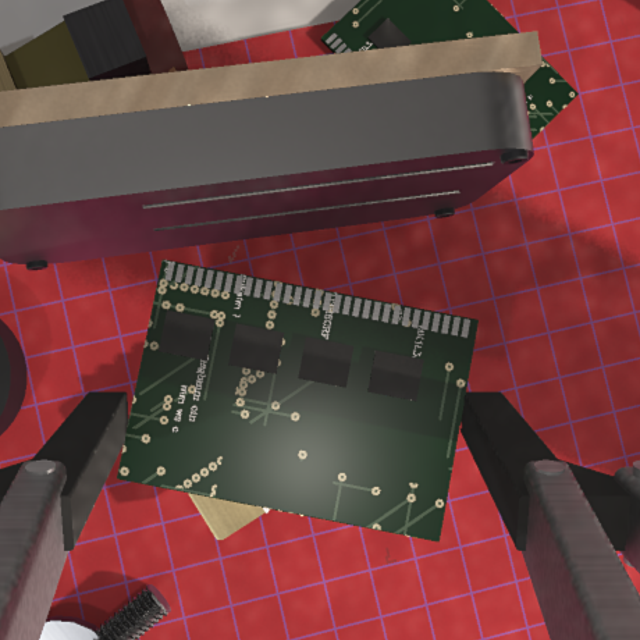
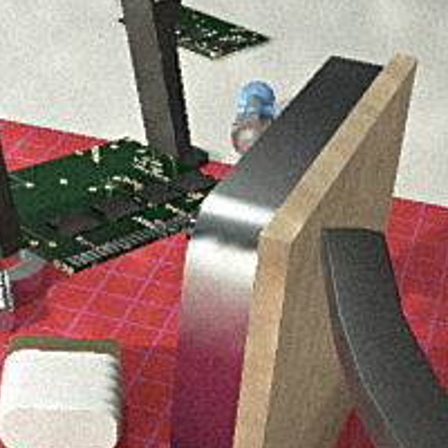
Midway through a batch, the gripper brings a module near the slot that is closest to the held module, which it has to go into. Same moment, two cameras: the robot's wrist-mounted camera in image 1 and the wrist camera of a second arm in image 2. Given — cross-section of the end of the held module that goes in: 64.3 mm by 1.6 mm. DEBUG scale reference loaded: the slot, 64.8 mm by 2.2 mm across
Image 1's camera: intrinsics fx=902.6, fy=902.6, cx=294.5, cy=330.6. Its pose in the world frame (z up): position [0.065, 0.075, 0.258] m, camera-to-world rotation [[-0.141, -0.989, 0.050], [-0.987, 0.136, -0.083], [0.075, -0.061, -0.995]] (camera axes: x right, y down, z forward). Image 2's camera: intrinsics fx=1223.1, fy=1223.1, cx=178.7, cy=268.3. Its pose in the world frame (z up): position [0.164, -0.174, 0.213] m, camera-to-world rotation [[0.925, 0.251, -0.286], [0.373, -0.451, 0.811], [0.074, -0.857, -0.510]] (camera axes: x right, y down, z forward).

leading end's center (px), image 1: (320, 289)
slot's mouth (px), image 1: (309, 210)
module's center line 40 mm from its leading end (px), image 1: (281, 488)
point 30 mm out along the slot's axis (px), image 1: (330, 352)
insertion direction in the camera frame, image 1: [-0.14, -0.99, 0.05]
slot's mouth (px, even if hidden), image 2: (241, 282)
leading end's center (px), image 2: (173, 233)
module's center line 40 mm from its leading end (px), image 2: (50, 171)
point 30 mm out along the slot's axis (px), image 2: (119, 249)
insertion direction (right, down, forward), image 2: [0.92, 0.25, -0.29]
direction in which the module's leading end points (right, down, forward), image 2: [0.75, 0.39, -0.53]
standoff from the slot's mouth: 18 mm
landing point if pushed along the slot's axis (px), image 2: (246, 252)
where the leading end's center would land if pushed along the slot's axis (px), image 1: (307, 203)
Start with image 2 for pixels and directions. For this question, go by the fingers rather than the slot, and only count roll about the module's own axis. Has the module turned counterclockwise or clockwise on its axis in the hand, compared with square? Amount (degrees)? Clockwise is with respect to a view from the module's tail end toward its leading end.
0 degrees
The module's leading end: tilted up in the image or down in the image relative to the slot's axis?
down
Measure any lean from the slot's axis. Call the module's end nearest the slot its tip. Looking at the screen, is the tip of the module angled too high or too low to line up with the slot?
Too low
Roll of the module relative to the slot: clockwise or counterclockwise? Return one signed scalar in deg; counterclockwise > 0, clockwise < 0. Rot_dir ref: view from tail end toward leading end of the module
5
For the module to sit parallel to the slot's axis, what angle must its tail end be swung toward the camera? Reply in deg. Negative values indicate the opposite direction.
16
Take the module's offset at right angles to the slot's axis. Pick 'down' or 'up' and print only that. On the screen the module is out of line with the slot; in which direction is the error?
up
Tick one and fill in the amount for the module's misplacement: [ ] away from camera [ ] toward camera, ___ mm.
Toward camera, 3 mm
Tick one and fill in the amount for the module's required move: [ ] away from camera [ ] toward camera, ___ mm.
Away from camera, 3 mm
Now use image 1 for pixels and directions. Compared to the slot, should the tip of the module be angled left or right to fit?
Left.
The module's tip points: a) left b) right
b
